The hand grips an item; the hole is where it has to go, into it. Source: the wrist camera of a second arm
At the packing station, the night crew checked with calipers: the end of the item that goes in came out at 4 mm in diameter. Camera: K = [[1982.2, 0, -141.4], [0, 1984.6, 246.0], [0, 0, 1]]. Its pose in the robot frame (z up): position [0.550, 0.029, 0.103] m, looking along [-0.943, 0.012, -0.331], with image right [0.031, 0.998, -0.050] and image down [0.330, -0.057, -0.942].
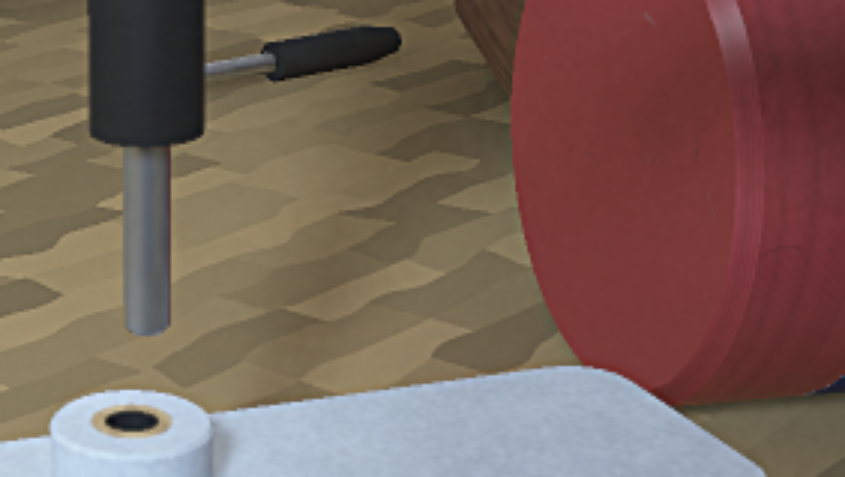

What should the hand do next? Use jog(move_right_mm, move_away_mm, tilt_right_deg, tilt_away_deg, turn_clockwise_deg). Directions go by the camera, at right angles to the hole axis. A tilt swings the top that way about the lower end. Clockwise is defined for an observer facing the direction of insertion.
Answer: jog(-1.4, 0.1, 0, 0, 0)
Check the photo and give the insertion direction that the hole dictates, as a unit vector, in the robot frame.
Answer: [0.00, 0.00, -1.00]
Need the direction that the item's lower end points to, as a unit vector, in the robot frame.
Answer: [0.00, 0.00, -1.00]
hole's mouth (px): (131, 421)
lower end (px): (146, 330)
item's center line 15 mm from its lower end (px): (146, 165)
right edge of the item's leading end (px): (163, 330)
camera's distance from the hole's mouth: 17.8 cm
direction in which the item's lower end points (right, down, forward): [0.05, 0.94, 0.33]
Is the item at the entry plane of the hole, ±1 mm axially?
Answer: no
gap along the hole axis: 8.7 mm
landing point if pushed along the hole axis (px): (147, 422)
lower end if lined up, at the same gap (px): (131, 330)
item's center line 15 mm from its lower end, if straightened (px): (146, 165)
